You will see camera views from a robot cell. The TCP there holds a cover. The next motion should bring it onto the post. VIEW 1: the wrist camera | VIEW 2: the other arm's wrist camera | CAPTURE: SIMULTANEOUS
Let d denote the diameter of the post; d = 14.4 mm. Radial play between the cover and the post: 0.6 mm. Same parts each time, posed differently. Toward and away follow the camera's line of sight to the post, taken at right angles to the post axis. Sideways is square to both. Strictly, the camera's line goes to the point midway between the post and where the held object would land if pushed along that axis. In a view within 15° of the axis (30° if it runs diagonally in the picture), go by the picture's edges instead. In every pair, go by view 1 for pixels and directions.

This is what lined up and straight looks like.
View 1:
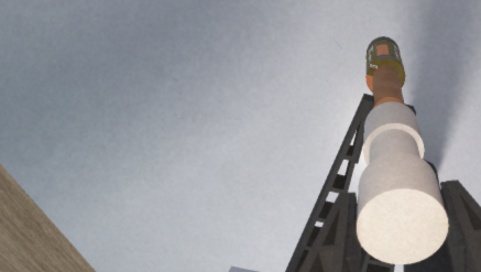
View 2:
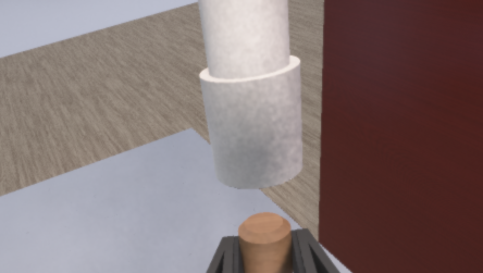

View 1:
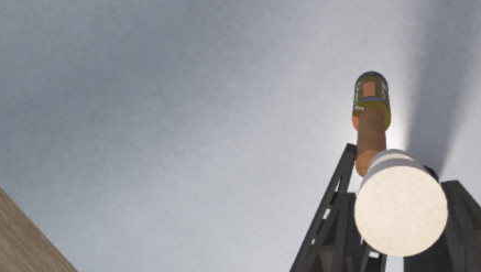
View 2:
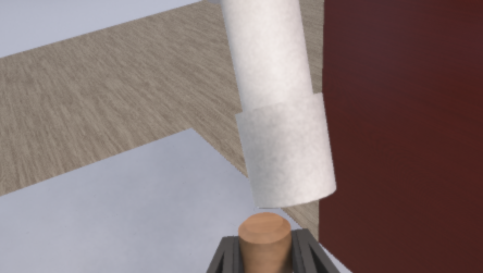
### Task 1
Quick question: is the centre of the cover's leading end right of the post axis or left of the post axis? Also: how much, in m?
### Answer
0.0088 m right

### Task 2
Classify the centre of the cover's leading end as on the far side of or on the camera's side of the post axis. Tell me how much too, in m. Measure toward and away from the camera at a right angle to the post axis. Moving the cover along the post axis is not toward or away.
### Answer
0.0009 m to the far side

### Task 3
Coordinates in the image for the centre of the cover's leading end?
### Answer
[392, 174]

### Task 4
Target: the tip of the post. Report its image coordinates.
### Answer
[371, 167]

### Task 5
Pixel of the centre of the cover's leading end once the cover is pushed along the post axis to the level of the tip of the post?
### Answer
[392, 168]

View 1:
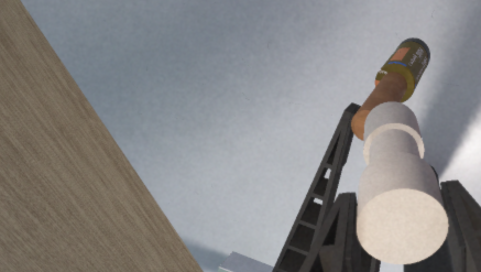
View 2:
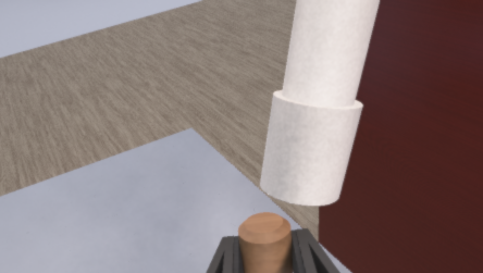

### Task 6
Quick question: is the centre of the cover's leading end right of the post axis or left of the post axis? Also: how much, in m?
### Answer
0.0086 m right

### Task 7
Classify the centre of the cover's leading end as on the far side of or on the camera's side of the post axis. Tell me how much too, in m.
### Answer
0.0085 m to the camera's side

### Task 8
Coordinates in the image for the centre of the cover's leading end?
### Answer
[391, 127]

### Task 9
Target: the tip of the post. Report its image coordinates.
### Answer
[366, 128]

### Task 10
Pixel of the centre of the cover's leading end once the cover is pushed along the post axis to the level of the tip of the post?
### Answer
[393, 122]

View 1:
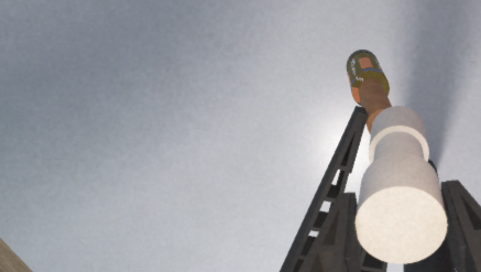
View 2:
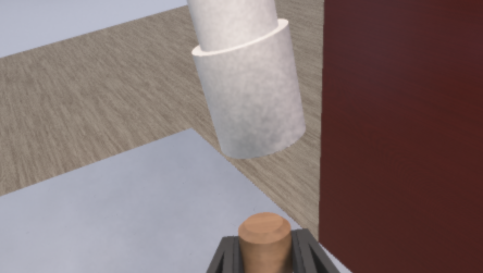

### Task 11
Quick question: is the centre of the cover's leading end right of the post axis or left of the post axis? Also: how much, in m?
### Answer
0.0049 m right

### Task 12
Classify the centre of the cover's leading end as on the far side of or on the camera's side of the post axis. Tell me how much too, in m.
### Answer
0.0035 m to the camera's side

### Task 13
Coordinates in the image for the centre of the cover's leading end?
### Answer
[397, 131]

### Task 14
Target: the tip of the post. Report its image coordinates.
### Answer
[383, 126]

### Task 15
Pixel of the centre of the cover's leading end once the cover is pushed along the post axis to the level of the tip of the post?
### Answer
[390, 114]
